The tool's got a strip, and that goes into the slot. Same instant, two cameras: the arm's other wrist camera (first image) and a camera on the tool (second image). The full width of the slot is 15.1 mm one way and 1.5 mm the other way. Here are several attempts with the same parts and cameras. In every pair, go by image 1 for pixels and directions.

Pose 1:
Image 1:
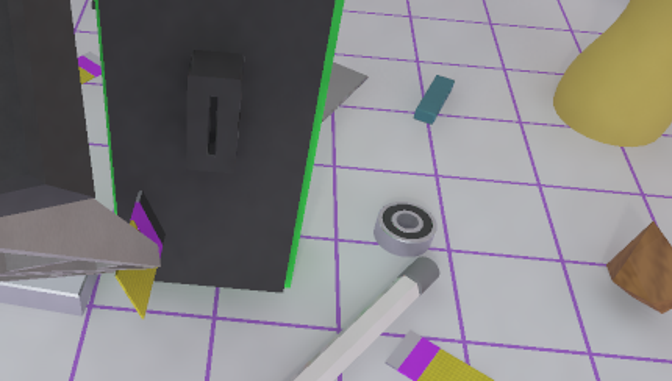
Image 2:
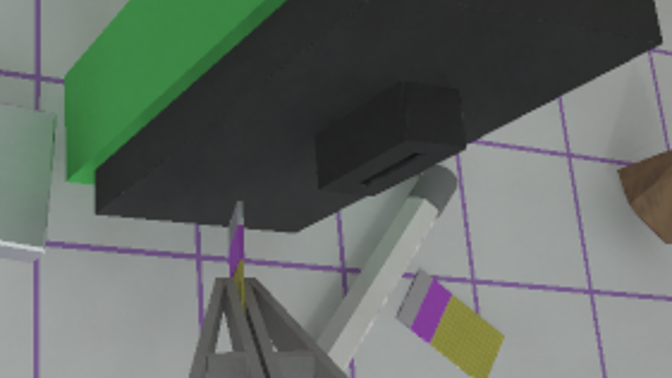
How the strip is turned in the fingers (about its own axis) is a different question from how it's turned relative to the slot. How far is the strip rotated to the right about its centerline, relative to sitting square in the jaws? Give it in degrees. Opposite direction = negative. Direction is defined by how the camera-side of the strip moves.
0
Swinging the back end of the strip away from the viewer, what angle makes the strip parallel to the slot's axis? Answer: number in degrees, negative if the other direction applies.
1
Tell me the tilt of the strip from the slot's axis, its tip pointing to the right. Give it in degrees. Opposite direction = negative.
2
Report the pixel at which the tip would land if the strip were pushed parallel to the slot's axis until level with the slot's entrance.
(153, 210)
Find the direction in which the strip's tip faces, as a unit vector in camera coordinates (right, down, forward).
[0.12, -0.75, 0.65]

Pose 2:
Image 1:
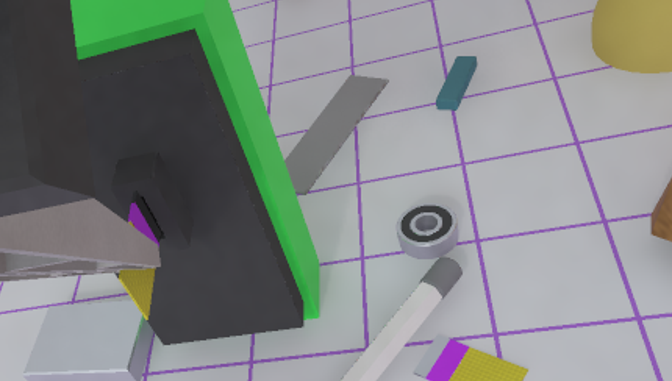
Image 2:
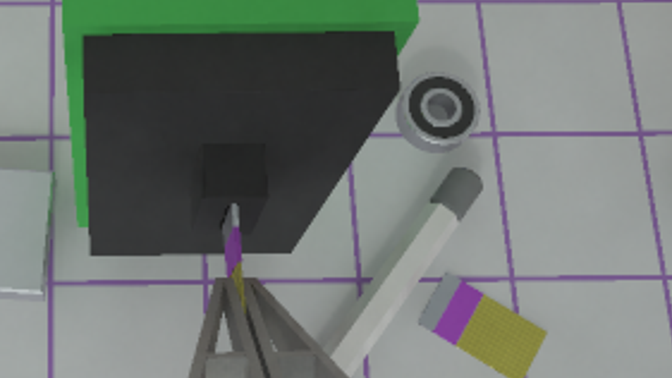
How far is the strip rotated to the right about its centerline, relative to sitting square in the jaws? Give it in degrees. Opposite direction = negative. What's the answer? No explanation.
0
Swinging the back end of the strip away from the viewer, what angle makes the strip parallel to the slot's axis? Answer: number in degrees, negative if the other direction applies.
1
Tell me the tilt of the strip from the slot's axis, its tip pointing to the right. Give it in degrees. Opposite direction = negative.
-2
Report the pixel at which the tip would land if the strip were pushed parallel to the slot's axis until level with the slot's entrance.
(147, 212)
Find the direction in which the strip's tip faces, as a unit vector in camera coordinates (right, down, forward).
[0.05, -0.77, 0.64]
